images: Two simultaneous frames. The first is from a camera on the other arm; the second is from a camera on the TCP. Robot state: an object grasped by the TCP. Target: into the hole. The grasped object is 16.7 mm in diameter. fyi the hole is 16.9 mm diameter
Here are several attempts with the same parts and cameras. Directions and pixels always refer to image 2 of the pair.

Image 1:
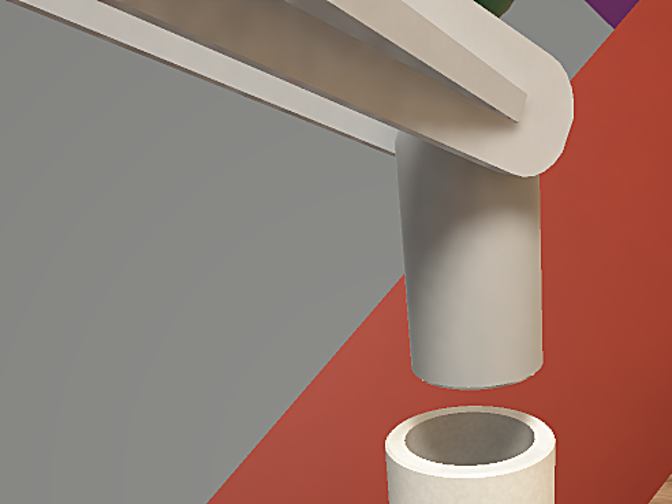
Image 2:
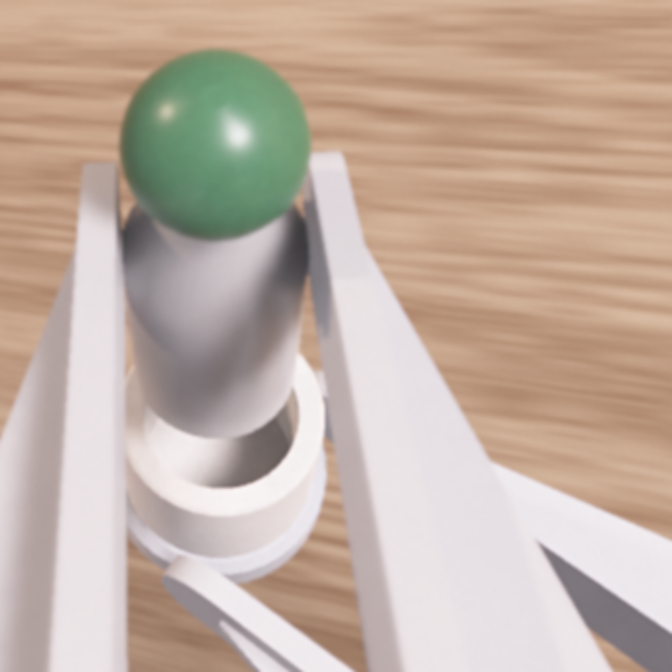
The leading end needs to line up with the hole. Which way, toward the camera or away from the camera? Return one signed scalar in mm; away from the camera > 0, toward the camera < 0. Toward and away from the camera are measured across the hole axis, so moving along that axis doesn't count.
-2.1
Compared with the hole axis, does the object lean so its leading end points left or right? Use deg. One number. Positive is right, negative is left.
1
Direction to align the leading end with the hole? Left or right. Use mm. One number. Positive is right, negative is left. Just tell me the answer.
0.9
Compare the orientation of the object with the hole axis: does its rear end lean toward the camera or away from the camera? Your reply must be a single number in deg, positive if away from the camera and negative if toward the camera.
-1
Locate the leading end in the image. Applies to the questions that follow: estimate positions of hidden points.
[214, 362]
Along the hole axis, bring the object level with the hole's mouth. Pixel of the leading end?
[213, 393]
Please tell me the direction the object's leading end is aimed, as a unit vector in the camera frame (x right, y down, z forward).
[0.04, 0.50, 0.87]

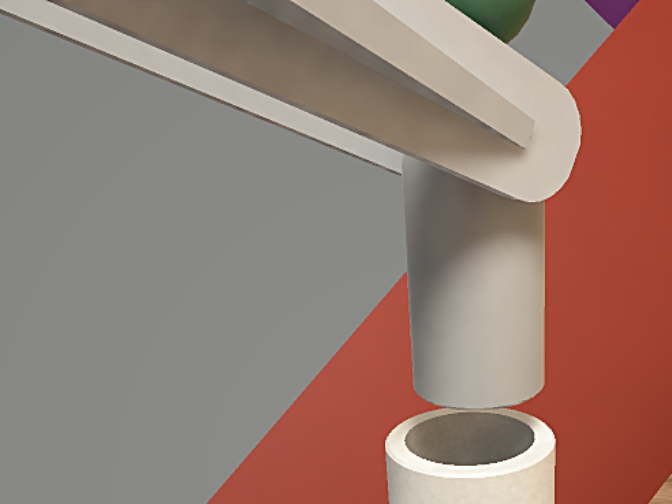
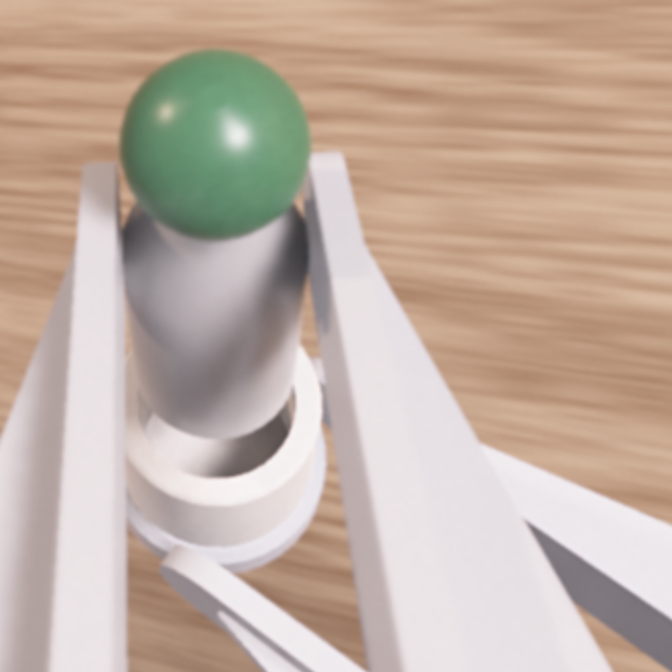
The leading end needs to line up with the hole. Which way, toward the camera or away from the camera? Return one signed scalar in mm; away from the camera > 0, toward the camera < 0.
-1.8
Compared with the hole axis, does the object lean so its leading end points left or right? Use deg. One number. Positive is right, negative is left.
0
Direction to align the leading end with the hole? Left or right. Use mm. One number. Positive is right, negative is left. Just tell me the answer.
0.2
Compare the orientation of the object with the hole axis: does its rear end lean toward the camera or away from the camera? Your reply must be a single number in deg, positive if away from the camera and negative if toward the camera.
0
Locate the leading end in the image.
[214, 362]
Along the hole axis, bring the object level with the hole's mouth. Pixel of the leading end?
[214, 384]
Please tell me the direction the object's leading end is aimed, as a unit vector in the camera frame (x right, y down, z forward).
[0.04, 0.50, 0.87]
